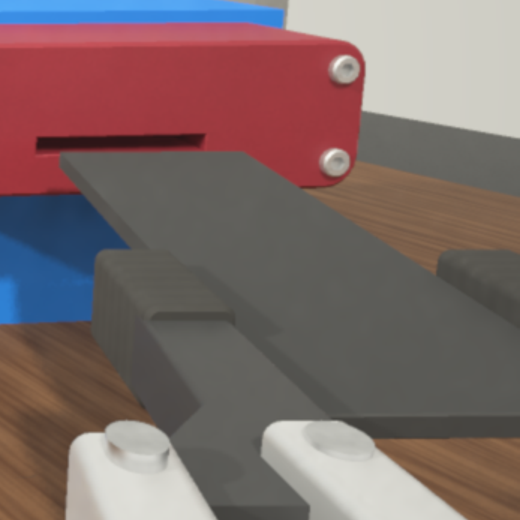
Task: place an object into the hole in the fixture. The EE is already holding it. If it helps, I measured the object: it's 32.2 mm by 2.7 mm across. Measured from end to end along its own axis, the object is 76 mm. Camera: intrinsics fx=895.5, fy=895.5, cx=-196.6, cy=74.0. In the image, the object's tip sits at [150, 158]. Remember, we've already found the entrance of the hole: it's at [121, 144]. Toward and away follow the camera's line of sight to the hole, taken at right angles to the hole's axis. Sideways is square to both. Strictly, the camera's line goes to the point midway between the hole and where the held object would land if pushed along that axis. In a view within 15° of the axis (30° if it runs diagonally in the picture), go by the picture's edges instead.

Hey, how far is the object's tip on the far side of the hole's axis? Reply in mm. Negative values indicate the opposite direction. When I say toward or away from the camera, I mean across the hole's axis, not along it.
0
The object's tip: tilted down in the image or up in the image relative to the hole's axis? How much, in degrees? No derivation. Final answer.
Up, 5.5 degrees
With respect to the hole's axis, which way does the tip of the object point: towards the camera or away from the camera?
Away
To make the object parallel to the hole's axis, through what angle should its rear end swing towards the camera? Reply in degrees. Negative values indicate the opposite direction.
-1.6
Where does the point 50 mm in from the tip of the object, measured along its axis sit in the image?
[314, 294]
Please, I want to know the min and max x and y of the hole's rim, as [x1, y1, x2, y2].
[36, 134, 206, 155]
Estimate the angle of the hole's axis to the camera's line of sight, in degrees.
28.3 degrees
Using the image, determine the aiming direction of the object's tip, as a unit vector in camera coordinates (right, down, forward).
[-0.02, -0.24, 0.97]
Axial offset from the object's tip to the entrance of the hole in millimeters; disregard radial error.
11 mm
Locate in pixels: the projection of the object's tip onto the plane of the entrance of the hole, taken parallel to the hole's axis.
[123, 143]
